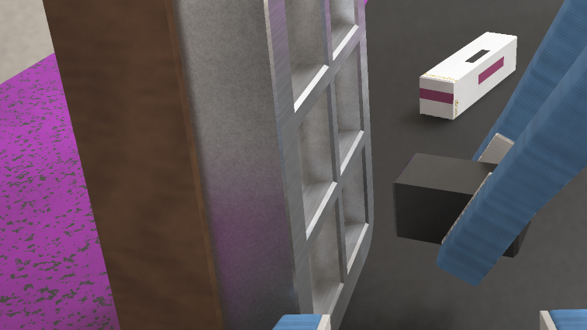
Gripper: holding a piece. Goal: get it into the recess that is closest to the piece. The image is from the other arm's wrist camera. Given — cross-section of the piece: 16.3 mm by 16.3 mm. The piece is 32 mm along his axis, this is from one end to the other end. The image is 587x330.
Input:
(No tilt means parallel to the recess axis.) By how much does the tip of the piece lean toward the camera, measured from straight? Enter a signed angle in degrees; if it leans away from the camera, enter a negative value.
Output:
-9°
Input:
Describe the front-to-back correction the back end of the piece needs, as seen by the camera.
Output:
Leaning away from the camera
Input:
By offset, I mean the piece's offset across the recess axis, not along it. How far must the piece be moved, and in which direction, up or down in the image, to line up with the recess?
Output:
4.7 mm down
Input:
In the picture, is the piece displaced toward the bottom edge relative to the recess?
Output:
No
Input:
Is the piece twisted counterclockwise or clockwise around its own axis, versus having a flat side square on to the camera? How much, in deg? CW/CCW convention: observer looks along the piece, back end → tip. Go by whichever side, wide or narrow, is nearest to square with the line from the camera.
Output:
33 degrees counterclockwise
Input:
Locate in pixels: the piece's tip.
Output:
[403, 193]
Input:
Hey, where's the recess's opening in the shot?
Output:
[356, 208]
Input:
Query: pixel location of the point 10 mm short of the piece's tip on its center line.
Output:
[439, 199]
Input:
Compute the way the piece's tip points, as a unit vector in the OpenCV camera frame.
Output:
[-0.91, -0.14, 0.38]
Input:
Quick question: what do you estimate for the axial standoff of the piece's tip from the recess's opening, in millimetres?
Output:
12.3
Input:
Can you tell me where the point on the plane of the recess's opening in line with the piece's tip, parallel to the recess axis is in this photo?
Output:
[357, 190]
